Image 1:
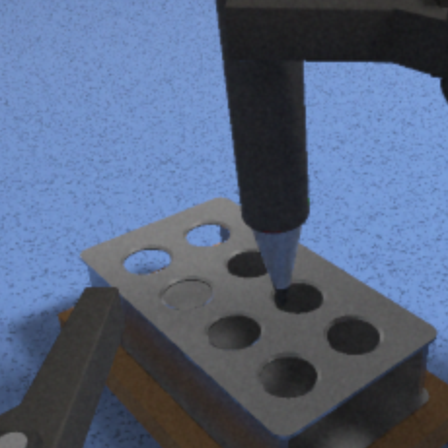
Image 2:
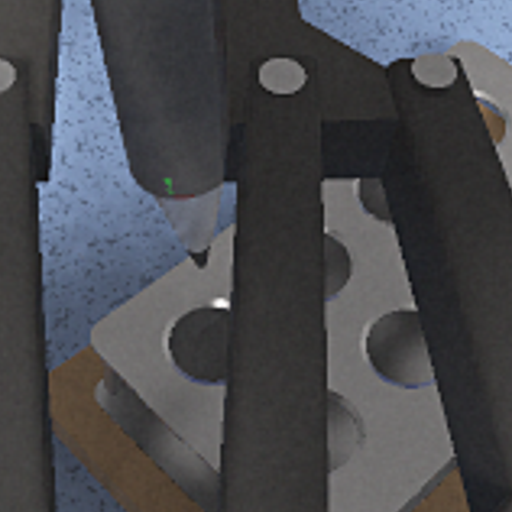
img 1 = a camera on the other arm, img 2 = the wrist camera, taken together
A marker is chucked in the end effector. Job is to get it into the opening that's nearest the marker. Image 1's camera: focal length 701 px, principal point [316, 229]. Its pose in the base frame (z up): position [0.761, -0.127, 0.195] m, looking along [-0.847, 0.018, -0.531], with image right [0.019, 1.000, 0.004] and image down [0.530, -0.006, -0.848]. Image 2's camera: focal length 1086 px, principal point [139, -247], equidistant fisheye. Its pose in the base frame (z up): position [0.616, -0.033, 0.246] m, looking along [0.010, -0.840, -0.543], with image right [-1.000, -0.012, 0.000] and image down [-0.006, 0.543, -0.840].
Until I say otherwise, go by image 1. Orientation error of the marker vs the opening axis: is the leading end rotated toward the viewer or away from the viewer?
away
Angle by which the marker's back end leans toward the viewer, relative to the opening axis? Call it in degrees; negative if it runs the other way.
+8
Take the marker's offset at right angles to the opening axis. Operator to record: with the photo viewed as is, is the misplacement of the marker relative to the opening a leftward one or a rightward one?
Leftward
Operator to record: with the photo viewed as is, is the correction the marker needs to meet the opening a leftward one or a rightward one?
Rightward
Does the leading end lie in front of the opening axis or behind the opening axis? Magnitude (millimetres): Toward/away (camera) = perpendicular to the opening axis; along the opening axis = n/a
3.6 mm in front
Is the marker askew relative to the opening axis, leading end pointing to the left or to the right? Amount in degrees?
2 degrees right
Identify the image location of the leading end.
[283, 303]
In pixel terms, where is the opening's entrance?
[288, 374]
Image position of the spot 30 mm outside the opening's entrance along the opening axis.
[286, 296]
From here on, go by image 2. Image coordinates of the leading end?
[201, 264]
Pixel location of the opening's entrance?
[213, 341]
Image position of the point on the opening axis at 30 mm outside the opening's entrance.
[222, 269]
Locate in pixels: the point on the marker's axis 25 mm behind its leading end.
[187, 184]
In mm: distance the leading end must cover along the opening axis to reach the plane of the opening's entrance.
30.1 mm
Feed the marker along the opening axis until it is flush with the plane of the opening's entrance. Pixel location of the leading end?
[194, 337]
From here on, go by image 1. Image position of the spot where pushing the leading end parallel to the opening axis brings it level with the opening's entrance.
[285, 382]
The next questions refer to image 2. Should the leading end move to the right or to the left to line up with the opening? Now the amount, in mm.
3.7 mm right
